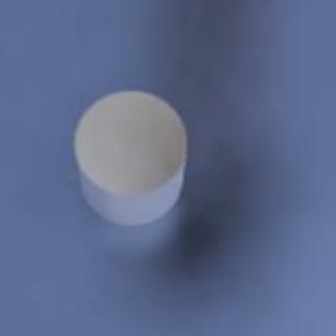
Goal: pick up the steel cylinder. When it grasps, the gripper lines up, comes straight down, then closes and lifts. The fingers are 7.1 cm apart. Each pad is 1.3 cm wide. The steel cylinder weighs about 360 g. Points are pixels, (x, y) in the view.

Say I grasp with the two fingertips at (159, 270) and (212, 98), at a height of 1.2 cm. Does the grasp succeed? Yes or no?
No
